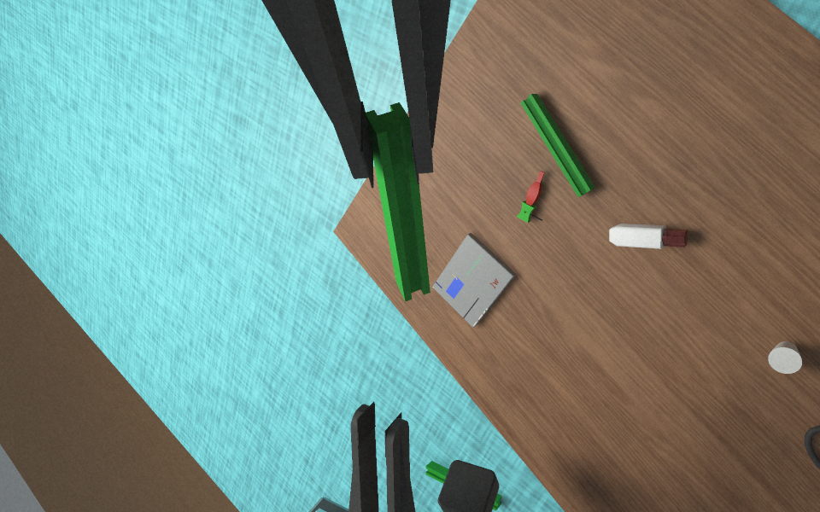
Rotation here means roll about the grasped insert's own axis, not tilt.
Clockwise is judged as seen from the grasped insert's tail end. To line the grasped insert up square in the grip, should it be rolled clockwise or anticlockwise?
clockwise
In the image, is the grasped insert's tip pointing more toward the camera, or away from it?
away
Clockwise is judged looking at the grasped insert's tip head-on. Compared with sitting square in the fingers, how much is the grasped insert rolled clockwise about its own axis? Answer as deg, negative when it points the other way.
+20
